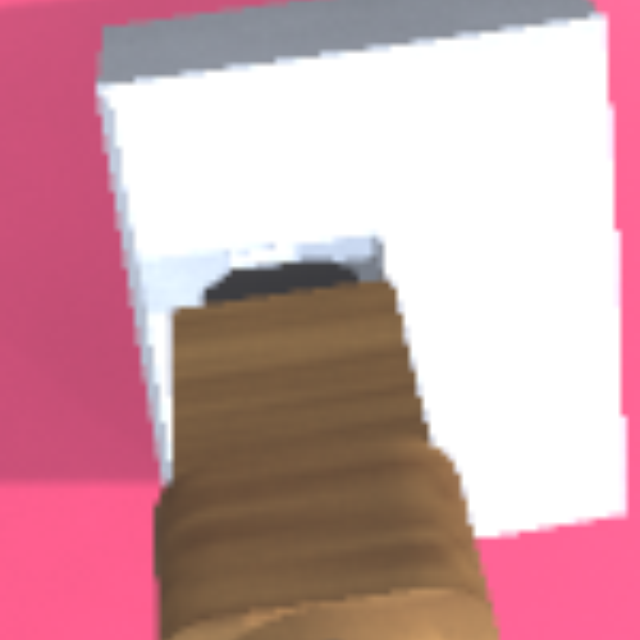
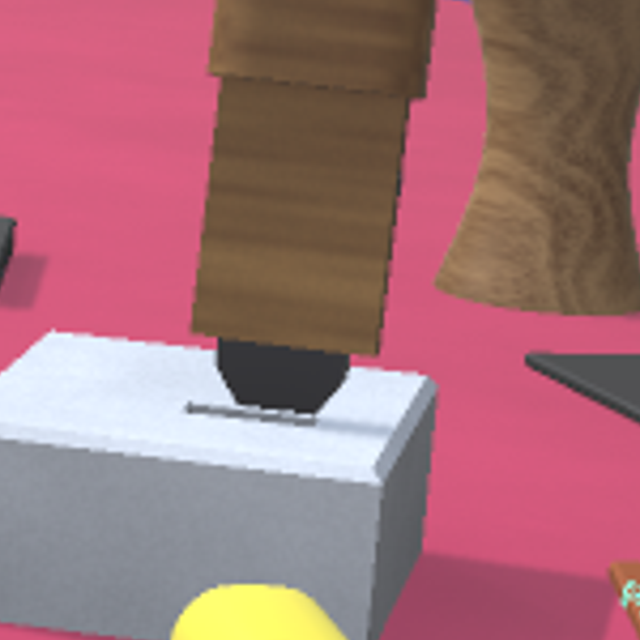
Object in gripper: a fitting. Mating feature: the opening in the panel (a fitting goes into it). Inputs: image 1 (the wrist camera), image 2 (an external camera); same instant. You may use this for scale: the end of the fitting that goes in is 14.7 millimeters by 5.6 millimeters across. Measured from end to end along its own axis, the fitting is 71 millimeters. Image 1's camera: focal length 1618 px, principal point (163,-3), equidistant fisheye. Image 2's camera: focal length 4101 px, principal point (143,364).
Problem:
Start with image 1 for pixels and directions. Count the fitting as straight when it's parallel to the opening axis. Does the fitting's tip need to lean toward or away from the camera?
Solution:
It needs to lean away from the camera.

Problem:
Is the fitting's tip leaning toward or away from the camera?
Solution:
It's leaning toward the camera.

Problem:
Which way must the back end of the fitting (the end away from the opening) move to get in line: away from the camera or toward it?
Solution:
Toward it

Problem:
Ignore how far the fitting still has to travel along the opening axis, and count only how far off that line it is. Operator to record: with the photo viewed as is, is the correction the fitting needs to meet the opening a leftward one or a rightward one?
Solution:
Rightward

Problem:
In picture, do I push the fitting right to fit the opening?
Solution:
Yes

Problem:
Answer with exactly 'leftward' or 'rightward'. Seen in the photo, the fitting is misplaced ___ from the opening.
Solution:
leftward
